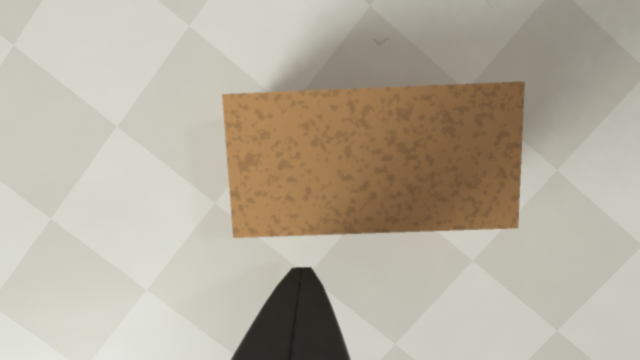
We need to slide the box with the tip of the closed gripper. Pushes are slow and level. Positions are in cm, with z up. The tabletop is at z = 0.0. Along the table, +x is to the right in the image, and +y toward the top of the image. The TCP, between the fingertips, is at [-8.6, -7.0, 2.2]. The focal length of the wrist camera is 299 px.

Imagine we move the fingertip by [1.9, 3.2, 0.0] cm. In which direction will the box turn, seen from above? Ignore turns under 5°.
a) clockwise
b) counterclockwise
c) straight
c

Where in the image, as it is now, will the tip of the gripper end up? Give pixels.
[351, 193]

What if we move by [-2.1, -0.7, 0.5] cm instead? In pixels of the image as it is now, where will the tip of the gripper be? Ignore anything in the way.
[247, 293]

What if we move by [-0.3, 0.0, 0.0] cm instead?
[294, 271]

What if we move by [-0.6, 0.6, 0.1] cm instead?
[287, 257]

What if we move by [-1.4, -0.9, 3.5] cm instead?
[245, 355]
